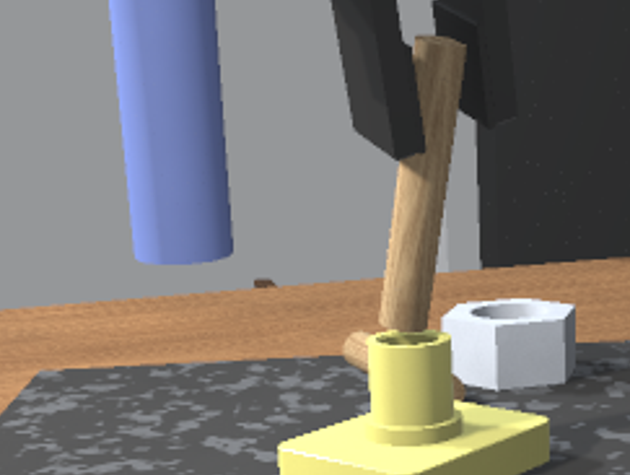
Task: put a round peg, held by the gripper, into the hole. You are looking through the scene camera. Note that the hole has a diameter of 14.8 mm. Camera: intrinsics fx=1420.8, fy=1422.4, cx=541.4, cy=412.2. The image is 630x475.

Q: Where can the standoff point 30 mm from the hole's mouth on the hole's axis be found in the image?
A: [403, 214]

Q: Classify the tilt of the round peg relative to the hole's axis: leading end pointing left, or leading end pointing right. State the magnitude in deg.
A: left, 10°

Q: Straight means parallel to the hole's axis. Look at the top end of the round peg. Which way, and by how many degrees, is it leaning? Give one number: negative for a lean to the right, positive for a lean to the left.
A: -10°

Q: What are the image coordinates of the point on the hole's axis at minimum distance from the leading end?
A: [408, 327]

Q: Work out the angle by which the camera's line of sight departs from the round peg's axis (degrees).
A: 70°

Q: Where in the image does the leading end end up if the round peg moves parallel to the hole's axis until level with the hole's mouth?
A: [403, 334]

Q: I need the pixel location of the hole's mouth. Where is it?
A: [409, 338]

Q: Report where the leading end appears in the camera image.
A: [403, 323]

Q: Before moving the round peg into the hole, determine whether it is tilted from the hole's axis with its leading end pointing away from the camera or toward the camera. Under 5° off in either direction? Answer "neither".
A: away

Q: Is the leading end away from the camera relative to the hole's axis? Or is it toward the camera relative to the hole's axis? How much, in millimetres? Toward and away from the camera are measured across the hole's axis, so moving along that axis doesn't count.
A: Unclear from this view: probably between 1.0 mm toward and 12.0 mm away. I'd look again from closer, or from another side.

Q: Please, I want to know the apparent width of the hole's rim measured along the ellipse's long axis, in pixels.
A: 61 px

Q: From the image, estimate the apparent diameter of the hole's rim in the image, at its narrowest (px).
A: 13 px
